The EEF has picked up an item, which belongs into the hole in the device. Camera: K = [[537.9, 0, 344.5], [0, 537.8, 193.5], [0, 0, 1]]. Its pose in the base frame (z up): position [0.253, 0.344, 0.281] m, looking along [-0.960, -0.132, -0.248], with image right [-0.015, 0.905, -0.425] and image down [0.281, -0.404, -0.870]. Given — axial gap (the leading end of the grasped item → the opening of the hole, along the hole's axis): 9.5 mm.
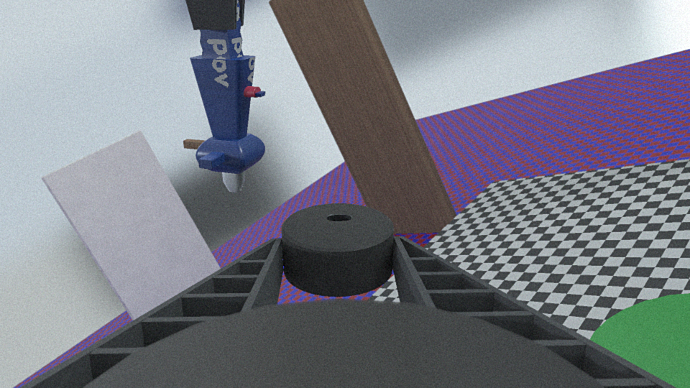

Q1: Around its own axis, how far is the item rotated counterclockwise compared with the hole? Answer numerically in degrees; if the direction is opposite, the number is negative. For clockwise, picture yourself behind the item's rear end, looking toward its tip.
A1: -19
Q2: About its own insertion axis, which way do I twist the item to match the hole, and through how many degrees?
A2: Counterclockwise, through 19 degrees.
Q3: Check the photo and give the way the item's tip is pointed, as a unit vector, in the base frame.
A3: [-0.09, -0.42, -0.90]
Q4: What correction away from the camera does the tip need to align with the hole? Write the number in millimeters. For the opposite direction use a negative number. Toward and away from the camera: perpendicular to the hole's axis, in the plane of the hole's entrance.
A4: -4
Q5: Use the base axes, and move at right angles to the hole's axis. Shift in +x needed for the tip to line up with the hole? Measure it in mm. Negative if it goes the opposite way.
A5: 0
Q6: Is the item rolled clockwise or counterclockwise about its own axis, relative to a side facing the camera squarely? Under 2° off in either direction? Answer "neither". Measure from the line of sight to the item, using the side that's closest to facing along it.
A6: Clockwise
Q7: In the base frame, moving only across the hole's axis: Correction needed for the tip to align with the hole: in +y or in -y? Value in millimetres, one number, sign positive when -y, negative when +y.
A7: -31
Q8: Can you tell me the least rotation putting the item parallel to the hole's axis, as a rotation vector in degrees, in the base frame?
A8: [0, 0, 0]
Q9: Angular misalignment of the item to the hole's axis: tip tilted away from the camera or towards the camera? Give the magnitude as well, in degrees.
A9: 0°
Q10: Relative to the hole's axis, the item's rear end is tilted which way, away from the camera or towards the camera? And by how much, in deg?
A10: 0°
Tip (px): (234, 190)
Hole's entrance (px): (339, 217)
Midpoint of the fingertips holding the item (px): (219, 27)
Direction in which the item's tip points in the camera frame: [0.01, 0.93, 0.37]
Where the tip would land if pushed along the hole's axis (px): (237, 217)
